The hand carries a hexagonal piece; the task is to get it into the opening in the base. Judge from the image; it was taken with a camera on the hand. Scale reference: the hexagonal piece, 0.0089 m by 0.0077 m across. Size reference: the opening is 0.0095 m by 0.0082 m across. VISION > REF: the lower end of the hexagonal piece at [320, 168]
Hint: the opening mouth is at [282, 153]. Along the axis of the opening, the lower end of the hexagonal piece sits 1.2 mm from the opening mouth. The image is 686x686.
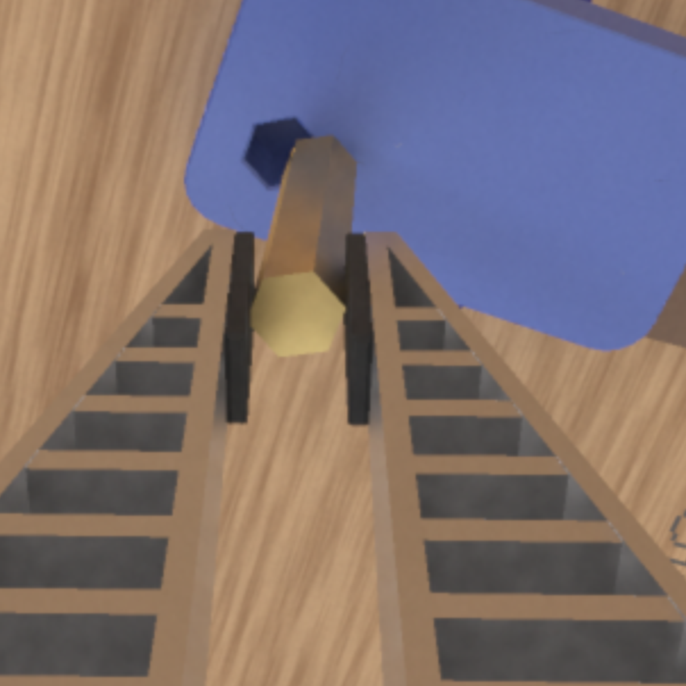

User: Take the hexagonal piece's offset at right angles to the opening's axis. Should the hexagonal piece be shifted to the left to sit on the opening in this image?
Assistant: Yes
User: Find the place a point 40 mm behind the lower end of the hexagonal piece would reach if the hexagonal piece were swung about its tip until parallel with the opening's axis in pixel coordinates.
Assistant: [311, 338]
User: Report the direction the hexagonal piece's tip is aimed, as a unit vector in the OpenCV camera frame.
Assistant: [0.07, -0.33, 0.94]
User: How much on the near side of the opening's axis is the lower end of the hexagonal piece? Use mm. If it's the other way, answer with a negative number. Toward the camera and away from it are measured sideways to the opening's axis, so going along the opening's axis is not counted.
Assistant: -0.8
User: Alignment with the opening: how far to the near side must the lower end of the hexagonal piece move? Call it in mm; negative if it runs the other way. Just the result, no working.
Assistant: 0.8
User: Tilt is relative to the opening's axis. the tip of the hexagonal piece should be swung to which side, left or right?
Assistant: left
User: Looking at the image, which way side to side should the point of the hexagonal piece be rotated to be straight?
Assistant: Left
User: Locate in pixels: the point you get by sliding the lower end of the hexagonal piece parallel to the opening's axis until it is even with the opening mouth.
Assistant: [320, 164]
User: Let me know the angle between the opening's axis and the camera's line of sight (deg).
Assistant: 22°
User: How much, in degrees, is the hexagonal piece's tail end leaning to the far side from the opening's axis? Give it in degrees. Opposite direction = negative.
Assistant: -5
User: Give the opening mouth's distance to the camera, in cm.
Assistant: 15.2 cm
